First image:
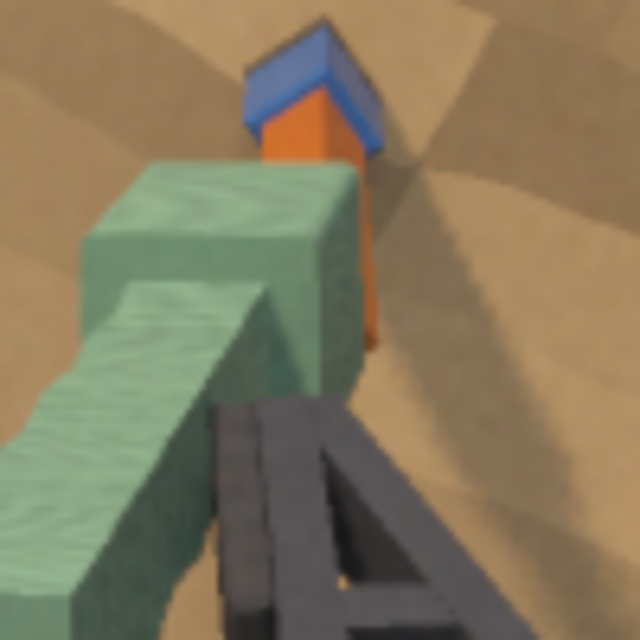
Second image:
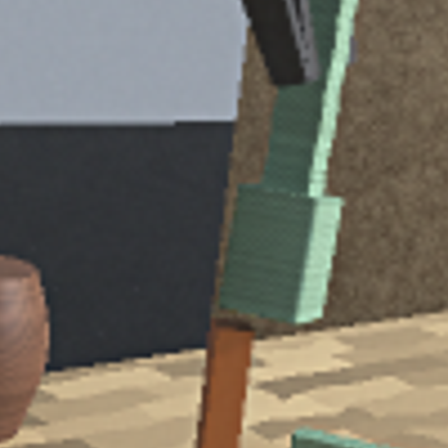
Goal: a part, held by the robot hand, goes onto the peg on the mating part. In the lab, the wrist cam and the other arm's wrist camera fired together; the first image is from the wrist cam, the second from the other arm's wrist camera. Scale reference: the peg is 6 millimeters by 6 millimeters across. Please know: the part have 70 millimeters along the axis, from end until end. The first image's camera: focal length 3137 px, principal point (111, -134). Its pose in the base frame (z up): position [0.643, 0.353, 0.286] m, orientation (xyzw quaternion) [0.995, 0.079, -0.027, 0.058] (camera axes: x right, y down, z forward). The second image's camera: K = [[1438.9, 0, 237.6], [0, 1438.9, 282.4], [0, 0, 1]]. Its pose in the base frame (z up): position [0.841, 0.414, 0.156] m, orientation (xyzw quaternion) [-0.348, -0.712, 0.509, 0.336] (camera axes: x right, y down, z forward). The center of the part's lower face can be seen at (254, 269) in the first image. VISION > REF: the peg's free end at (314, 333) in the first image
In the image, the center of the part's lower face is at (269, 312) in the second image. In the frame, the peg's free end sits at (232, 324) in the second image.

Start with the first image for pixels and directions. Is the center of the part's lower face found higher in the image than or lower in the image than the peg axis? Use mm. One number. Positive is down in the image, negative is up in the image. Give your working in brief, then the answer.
Leading end at (254, 269), peg at (314, 333)
Gap along the axis ≈ 2.2 mm
Pushed straight on, it lands at (255, 261)
Its miss has a component of 71.4 px up in the image
Scale that way ≈ 15.4 px/mm
Offset = 71.4 / 15.4 = 4.6 mm
Answer: -4.6
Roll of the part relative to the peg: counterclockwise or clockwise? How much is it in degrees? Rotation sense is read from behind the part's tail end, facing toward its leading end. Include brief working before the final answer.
Across its leading end, its midline runs from (147, 267) to (363, 271)
Matched to the peg, that would run from (166, 325) to (345, 213)
So it's rolled about 33° clockwise
Answer: 33° clockwise
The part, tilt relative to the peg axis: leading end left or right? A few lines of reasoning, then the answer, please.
Leading end at (254, 269)
50 mm back along its center line: (89, 524)
If it were straight, that would be at (236, 523)
The difference has a component of 147.4 px left
At about 21.2 px/mm, that's 147.4 / 21.2 = 7.0 mm
Its tail end leans asin(7.0 / 50) = 8° that way, so its leading end points right
Answer: right
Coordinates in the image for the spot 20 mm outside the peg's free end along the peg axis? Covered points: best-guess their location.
(314, 423)
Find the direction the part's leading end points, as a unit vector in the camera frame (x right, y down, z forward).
[0.20, -0.12, 0.97]
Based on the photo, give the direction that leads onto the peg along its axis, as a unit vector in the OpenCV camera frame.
[0.06, -0.11, 0.99]
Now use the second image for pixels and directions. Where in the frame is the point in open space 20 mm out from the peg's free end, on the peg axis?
(248, 202)
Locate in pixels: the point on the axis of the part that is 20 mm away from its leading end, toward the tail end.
(291, 189)
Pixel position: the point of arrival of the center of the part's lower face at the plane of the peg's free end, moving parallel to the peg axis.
(268, 326)
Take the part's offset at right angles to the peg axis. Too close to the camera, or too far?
Too far.
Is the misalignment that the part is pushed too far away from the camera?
Yes
